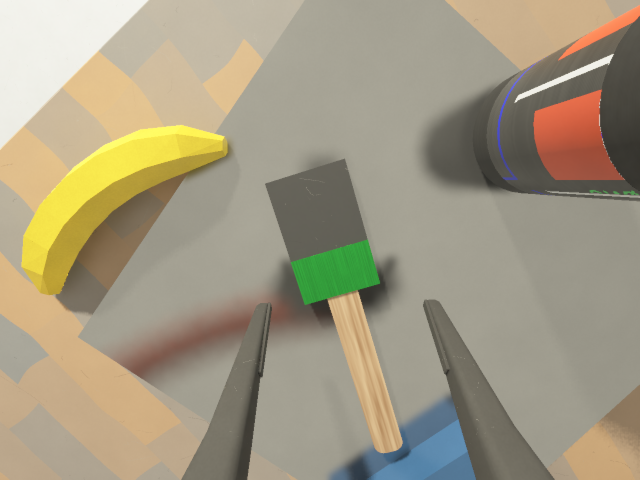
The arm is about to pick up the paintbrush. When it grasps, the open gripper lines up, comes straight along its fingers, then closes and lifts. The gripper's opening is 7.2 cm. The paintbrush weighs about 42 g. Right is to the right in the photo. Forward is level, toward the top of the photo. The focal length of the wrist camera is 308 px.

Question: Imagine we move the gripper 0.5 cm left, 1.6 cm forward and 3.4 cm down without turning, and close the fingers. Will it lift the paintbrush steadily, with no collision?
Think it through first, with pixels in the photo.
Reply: Open fingertips: (271, 256) and (397, 253)
Their height above the table: 0.6 cm
Way in: clear.
The fingers overlap it by 0.9 cm from their tips.
Width at the pads: 4.7 cm
Once gripped, the pads press on it about 15° from head-on.
Weight: about 42 g
Center of mass: (342, 292)
The pads can hold that.
Answer: Yes
